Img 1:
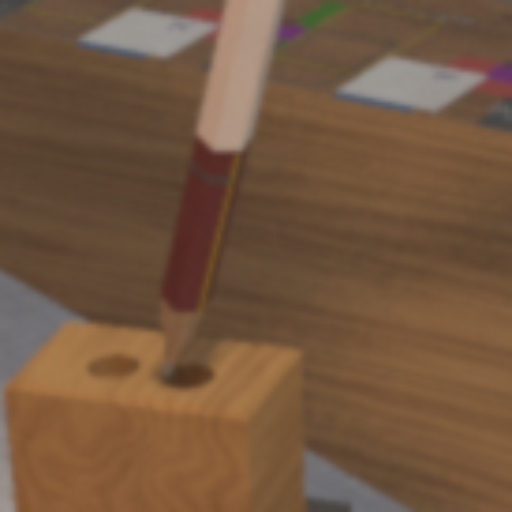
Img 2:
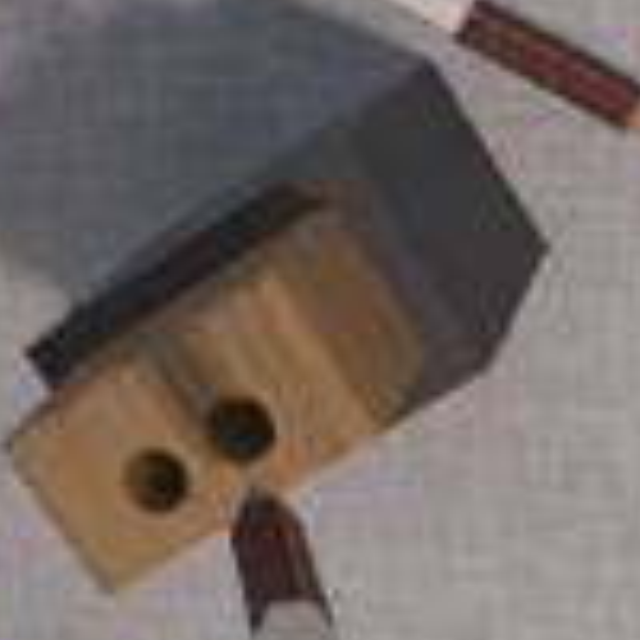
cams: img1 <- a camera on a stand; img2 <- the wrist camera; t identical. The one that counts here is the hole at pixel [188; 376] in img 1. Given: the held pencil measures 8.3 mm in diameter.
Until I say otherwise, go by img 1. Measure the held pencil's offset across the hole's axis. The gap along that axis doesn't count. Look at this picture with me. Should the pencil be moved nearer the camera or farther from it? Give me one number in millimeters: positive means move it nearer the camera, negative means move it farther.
-5 mm

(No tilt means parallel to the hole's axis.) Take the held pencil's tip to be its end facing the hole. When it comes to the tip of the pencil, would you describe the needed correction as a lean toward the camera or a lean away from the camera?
Toward

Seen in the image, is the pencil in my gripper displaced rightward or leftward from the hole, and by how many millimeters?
Leftward, 3 mm

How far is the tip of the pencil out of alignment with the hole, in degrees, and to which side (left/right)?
13 degrees, left
